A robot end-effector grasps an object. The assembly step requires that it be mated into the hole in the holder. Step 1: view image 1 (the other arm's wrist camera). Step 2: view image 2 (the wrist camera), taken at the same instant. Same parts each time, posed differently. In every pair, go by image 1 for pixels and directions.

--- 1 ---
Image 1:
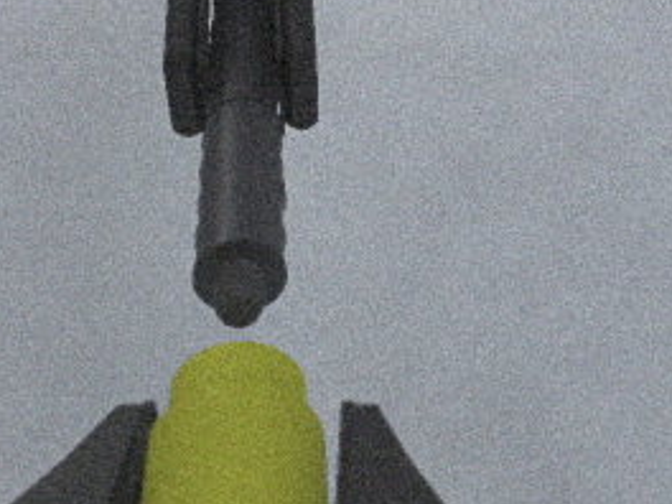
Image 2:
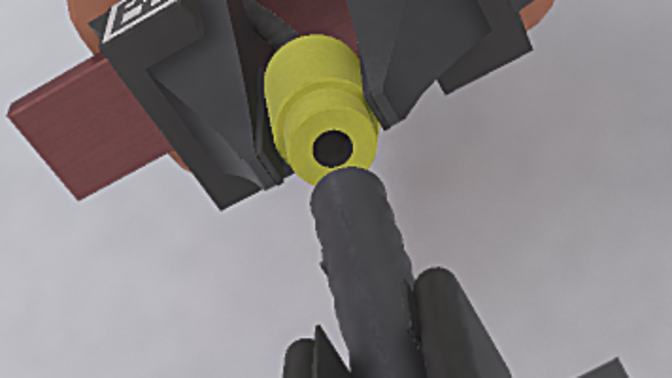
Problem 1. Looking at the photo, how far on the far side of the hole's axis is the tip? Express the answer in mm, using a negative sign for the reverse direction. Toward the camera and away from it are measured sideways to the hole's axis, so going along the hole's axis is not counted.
0.0

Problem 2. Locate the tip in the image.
x=239, y=312

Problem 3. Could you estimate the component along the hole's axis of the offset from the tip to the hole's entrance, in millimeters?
10.6

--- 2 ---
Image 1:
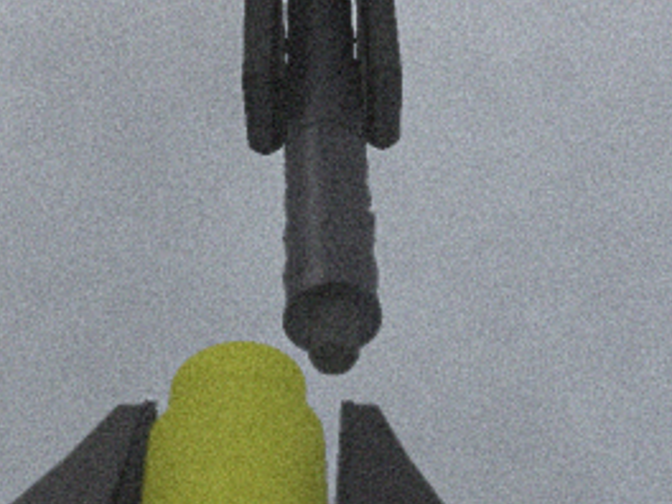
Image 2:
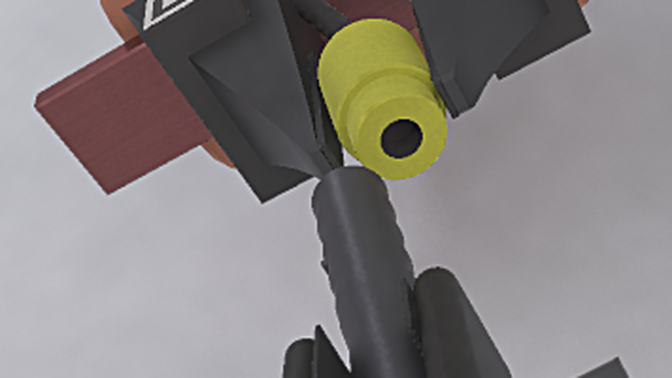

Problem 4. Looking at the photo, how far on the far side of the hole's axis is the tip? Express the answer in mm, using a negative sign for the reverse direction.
-0.4

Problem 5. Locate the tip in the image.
x=334, y=359

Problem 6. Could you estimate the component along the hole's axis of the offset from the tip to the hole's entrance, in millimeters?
2.6
